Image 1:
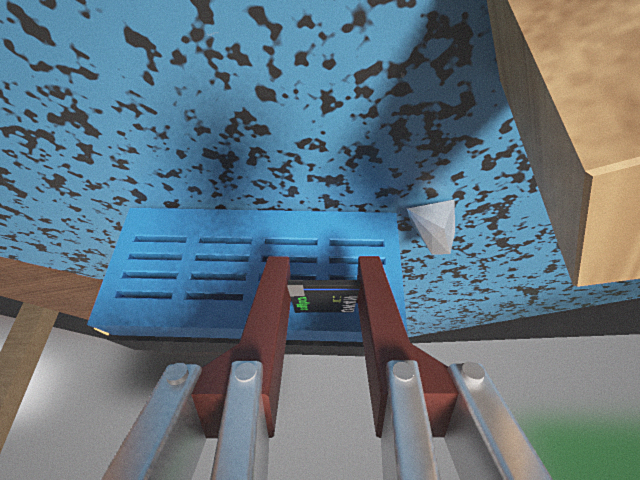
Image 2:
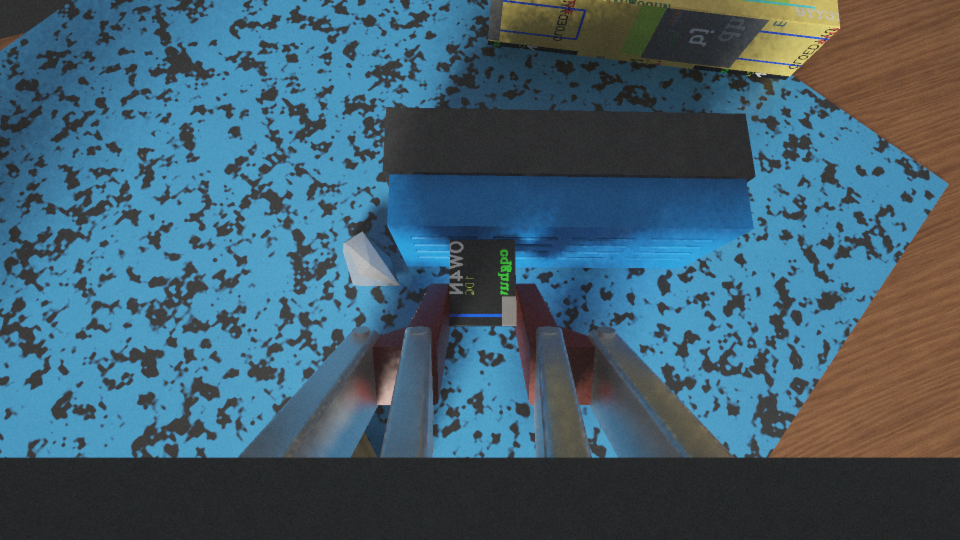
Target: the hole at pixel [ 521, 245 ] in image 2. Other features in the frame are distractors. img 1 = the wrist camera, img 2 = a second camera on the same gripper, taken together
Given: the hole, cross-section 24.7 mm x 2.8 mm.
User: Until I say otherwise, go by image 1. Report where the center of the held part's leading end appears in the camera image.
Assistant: [324, 310]

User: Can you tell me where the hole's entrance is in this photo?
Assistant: [287, 277]

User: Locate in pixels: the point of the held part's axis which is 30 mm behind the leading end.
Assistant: [323, 284]

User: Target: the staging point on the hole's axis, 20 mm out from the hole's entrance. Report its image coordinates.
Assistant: [282, 259]

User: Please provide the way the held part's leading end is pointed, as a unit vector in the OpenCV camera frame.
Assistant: [0.01, 0.48, 0.88]

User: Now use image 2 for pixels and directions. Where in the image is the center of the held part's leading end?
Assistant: [482, 240]

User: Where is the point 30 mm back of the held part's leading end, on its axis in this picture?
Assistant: [482, 320]

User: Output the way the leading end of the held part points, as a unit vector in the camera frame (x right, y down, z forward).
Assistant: [0.00, -0.97, 0.24]

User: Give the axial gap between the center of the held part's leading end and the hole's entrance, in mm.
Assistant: 2.7 mm

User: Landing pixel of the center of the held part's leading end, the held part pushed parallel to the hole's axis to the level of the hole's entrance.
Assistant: [482, 233]

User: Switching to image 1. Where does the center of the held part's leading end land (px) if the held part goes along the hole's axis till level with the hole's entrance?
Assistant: [324, 312]

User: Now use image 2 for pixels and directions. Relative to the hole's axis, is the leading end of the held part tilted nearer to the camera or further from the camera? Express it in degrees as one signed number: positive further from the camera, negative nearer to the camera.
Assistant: 0.0

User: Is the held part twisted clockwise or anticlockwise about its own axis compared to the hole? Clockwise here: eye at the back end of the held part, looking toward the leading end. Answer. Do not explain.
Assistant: anticlockwise

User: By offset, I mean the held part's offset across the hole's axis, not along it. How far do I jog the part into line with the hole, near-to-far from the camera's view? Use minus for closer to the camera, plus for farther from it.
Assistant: +16.2 mm

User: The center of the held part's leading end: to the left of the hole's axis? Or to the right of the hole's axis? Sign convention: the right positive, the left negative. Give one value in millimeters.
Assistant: -15.2

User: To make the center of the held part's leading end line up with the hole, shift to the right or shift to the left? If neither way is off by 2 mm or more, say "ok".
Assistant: right
